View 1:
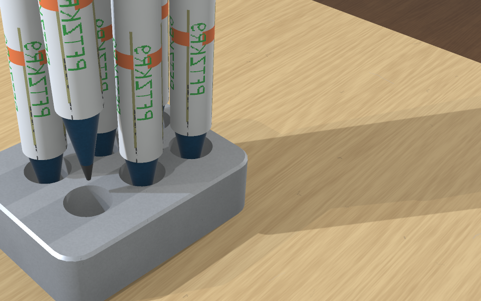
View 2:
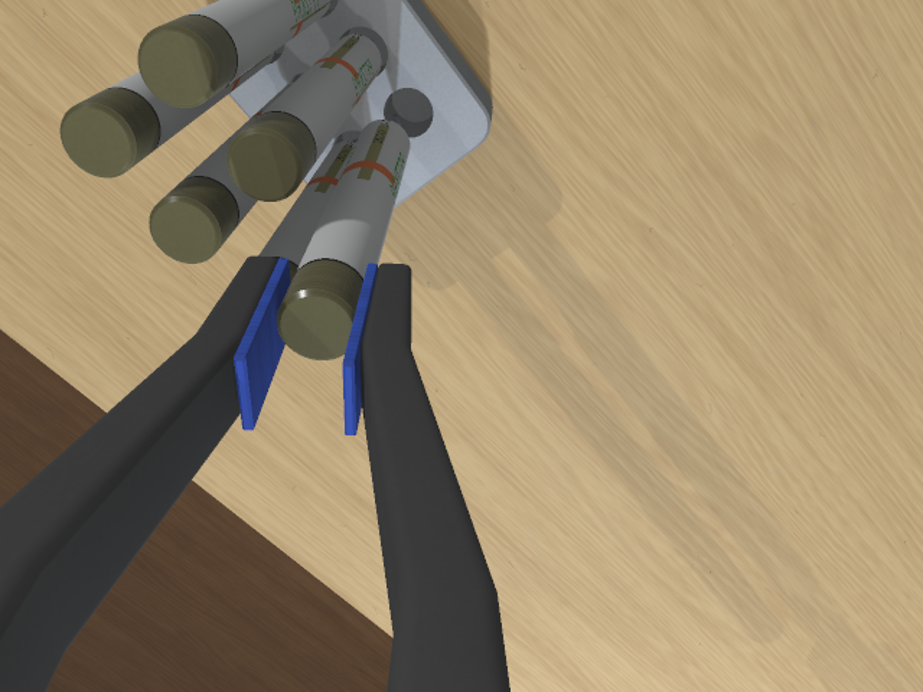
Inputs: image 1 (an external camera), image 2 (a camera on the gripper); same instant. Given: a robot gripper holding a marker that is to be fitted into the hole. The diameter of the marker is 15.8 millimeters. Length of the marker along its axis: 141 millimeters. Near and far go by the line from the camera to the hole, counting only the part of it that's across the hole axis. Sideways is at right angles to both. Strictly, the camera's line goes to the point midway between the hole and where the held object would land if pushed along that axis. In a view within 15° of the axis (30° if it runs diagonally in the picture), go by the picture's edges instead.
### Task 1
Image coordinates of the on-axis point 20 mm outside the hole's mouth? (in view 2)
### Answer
(401, 129)

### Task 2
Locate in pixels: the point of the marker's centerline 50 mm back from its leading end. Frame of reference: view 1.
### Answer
(72, 54)

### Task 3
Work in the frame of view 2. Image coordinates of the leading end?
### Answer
(394, 116)

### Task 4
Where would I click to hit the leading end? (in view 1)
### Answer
(88, 179)

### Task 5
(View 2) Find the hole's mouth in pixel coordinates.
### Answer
(408, 113)

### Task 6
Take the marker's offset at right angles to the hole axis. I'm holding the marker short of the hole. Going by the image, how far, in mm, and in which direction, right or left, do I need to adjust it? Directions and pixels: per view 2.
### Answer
3.6 mm, right

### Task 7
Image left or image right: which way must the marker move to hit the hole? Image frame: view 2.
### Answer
Image right

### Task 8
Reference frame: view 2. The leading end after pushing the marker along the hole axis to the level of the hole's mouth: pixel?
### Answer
(397, 111)

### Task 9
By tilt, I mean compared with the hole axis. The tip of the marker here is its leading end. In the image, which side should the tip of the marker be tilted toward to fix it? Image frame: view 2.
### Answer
Right

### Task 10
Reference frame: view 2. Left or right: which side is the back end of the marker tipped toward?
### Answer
Right

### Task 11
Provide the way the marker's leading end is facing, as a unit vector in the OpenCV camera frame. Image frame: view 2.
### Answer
[0.03, -0.52, 0.85]

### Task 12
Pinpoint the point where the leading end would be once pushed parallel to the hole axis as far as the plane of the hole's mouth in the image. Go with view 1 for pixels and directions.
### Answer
(90, 193)

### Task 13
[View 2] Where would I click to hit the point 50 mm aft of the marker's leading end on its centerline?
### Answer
(376, 166)

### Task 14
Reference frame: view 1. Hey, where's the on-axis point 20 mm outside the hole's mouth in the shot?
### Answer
(83, 154)

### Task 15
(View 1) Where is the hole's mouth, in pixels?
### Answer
(88, 200)

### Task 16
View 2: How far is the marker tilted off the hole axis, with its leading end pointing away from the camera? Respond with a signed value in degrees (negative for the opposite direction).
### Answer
0

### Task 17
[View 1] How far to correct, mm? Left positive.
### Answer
0.8 mm
